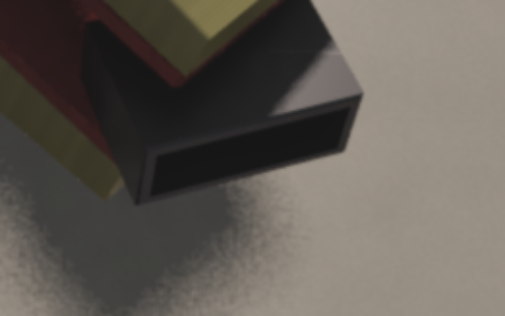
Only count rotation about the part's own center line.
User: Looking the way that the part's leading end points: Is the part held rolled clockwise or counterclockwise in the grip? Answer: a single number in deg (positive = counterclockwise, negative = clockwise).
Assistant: -12.9

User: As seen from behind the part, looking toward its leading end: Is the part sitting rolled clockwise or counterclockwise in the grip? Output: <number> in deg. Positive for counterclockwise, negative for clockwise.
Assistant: -12.9

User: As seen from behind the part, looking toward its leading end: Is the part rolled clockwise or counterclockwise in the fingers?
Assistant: clockwise

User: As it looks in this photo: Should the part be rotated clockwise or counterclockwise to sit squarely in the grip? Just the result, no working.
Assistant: clockwise
